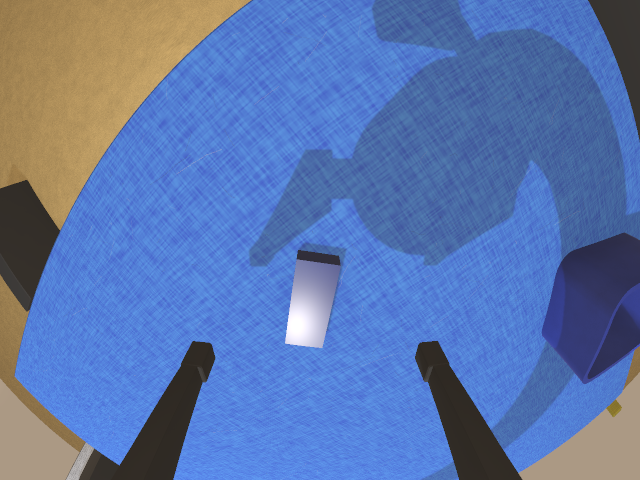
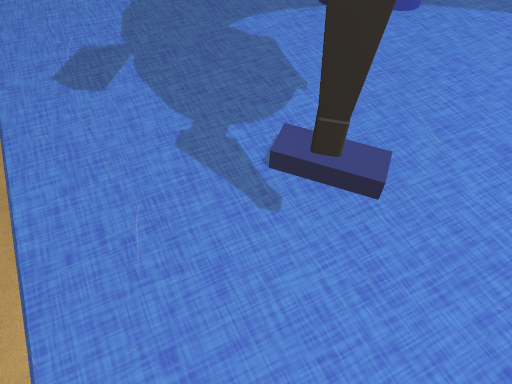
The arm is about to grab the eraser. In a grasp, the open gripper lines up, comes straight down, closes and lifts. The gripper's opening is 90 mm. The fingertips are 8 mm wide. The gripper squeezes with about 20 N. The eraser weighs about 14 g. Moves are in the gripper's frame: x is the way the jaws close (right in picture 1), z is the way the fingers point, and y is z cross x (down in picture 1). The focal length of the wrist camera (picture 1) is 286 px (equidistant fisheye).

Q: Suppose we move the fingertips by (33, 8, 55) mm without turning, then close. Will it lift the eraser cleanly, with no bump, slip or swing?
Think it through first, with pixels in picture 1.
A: Open fingertips: (295, 301) and (436, 298)
Their height above the table: 3 mm
Way in: a finger hits the eraser at (291, 303).
Answer: No

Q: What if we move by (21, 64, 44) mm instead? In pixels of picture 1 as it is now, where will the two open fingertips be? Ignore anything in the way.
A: (279, 376) and (408, 372)

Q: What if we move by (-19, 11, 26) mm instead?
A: (199, 331) and (364, 335)

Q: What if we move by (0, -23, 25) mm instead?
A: (220, 278) and (409, 278)

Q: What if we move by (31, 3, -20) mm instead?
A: (279, 395) and (491, 376)

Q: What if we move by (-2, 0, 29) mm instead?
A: (226, 314) and (397, 314)

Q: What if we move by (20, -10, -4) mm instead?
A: (252, 342) and (464, 334)

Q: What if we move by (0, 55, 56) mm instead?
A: (251, 354) and (379, 354)

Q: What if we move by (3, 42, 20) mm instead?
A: (243, 379) and (398, 378)
